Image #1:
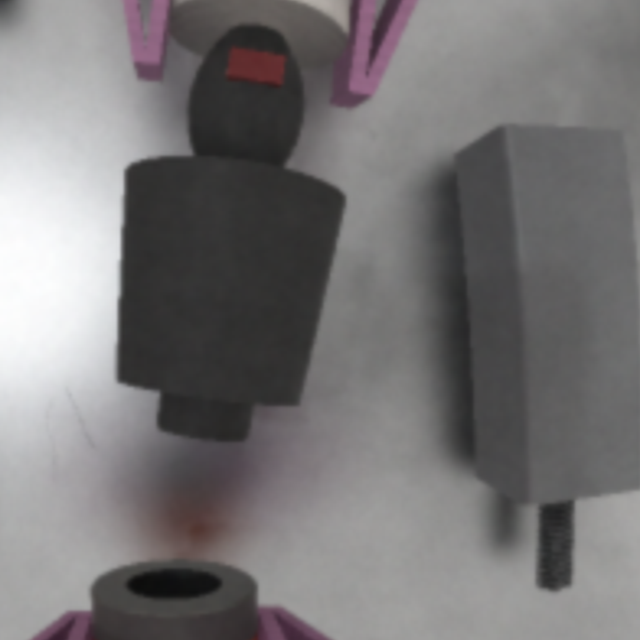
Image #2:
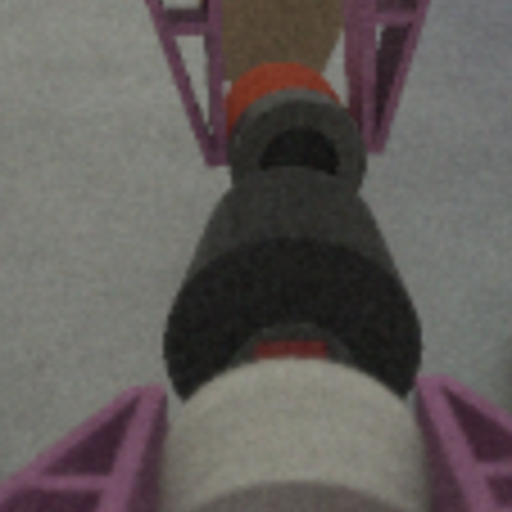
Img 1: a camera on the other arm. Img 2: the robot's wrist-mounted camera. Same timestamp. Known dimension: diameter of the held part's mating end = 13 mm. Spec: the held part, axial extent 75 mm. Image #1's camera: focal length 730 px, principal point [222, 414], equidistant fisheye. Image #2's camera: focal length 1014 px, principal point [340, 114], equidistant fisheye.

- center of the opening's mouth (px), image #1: [173, 583]
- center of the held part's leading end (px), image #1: [202, 433]
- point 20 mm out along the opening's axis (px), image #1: [170, 442]
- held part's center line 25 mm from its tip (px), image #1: [226, 253]
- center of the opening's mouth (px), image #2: [299, 165]
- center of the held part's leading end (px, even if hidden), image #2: [291, 231]
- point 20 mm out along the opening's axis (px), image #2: [319, 212]
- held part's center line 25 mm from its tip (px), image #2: [292, 313]
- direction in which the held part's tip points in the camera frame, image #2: [-0.05, -0.31, 0.95]
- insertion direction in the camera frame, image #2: [-0.19, -0.31, 0.93]
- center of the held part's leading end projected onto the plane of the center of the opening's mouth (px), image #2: [273, 180]
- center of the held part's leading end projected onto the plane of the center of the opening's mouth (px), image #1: [204, 577]
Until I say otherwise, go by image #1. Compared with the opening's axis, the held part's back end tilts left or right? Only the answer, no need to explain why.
right
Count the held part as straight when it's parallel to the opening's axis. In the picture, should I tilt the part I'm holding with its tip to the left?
No
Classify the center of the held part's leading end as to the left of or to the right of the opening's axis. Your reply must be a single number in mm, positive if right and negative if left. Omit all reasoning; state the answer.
+4.4
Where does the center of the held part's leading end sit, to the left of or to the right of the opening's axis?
right
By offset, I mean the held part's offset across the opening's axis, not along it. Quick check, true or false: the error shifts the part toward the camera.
False
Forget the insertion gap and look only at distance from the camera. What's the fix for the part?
Move it toward the camera.
